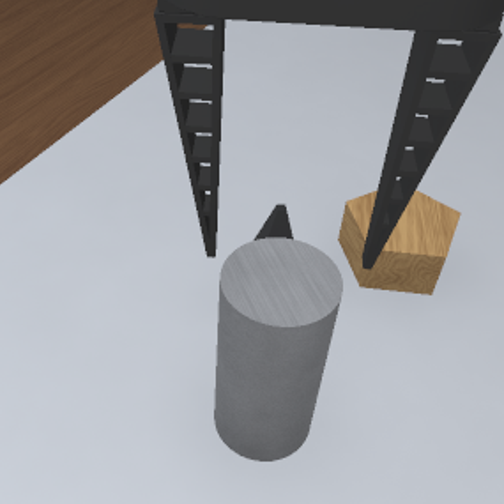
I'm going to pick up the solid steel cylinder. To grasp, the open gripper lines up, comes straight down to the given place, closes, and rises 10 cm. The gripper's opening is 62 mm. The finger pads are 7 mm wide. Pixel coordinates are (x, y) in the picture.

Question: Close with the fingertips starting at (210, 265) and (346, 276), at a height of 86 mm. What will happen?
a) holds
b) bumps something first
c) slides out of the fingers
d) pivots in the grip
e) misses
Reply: c
